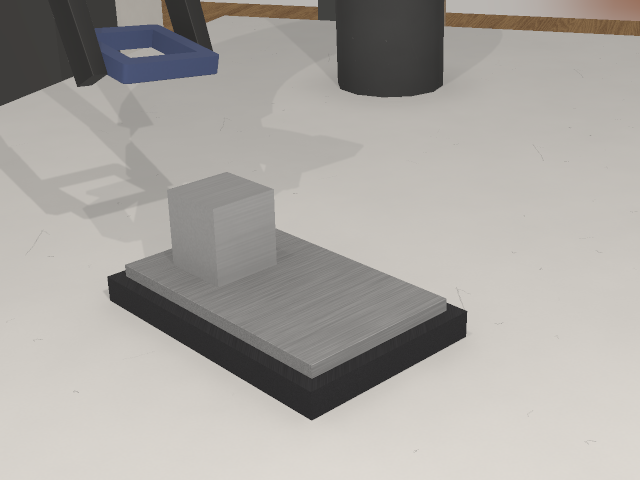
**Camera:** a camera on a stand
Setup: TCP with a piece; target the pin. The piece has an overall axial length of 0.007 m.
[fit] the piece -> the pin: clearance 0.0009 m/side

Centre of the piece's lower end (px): (141, 61)
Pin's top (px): (220, 189)
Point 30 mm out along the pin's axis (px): (214, 103)
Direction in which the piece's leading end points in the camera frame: [-0.15, 0.89, 0.44]
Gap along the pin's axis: 37.1 mm
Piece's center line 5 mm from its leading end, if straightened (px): (139, 47)
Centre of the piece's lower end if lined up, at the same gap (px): (213, 82)
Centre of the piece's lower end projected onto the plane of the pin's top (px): (150, 160)
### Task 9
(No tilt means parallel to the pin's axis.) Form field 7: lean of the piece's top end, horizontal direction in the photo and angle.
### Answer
Right, 9°
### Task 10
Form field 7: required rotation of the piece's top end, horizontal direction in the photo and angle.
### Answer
Left, 9°
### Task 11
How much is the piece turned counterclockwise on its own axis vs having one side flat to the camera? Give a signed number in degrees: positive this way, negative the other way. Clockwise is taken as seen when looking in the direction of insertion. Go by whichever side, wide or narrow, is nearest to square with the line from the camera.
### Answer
35
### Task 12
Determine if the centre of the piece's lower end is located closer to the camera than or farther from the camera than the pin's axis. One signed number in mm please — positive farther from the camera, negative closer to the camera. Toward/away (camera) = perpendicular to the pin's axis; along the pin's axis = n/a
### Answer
37.1
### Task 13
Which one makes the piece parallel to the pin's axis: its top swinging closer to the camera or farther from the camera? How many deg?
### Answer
Farther, 5 degrees
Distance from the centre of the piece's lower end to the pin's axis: 44.1 mm
